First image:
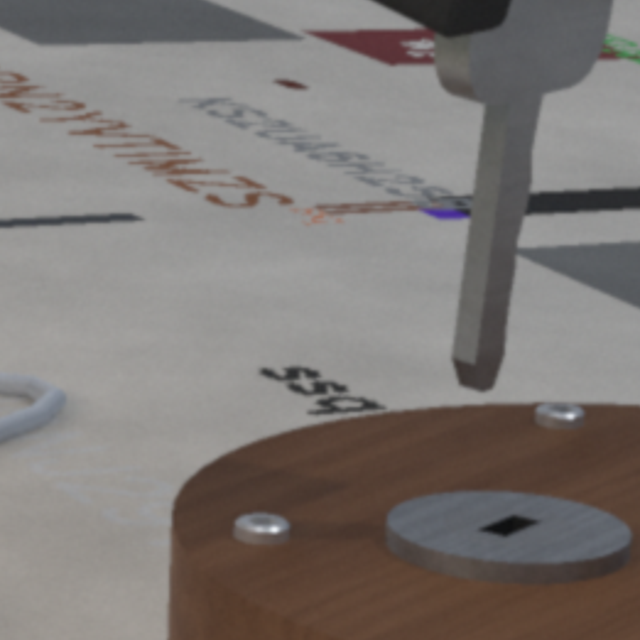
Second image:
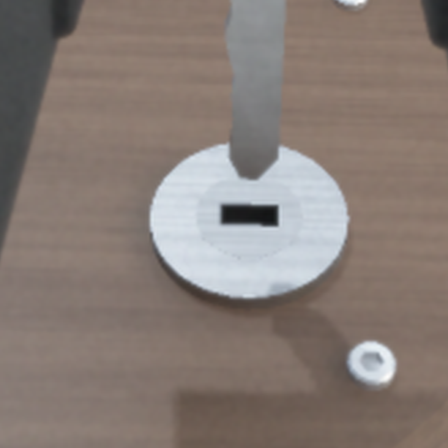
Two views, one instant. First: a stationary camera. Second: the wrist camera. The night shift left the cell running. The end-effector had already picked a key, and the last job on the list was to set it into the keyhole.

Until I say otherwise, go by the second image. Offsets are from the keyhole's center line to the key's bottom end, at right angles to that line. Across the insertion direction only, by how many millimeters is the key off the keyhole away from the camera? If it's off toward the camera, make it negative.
-4 mm

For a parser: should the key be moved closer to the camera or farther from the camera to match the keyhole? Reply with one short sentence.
It should be moved farther from the camera.

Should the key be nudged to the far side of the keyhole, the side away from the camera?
Yes

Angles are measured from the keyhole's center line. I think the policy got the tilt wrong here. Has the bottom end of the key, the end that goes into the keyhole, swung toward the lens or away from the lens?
toward

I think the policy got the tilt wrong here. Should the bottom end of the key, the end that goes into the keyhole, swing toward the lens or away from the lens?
away
